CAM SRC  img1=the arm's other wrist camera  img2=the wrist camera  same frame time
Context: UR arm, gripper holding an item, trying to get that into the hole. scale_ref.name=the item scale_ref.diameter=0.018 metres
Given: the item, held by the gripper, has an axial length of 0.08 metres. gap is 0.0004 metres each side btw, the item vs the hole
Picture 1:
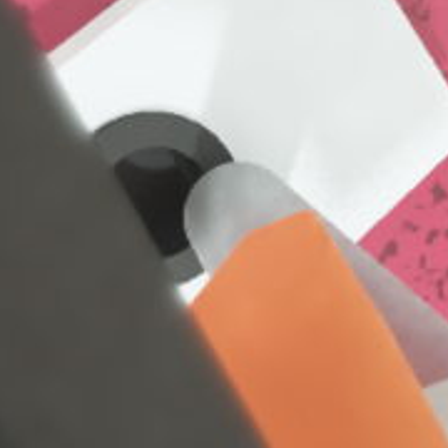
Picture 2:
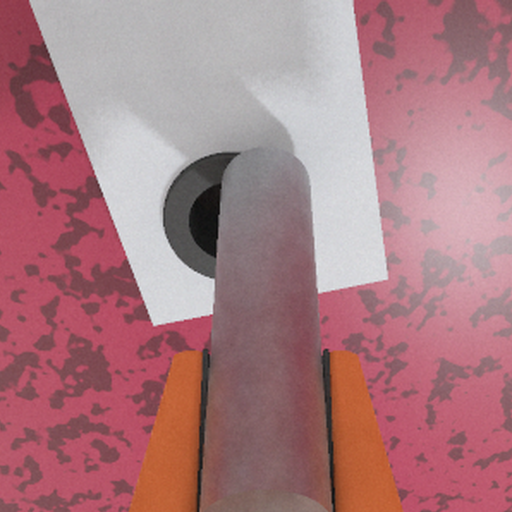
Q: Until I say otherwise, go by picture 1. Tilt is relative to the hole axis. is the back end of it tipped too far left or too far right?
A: left

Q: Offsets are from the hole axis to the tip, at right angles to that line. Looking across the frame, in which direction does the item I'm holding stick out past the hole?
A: To the right.

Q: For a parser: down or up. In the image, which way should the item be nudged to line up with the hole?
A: up

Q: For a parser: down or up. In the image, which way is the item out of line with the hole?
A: down
